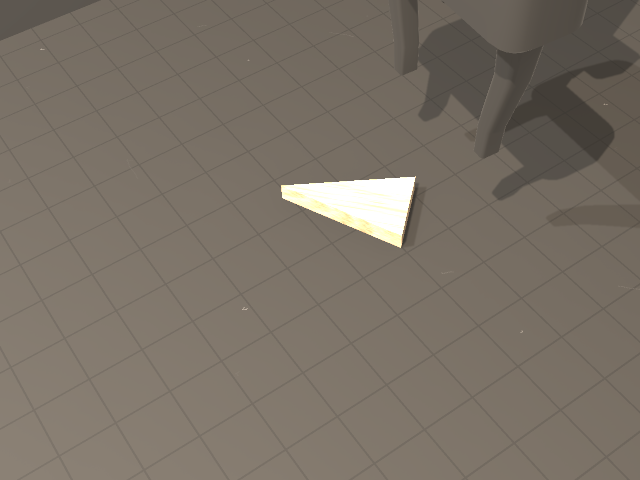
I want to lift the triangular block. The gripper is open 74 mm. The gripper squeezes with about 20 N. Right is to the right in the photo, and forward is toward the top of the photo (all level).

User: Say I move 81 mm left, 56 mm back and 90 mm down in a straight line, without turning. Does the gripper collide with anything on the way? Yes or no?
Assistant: Yes
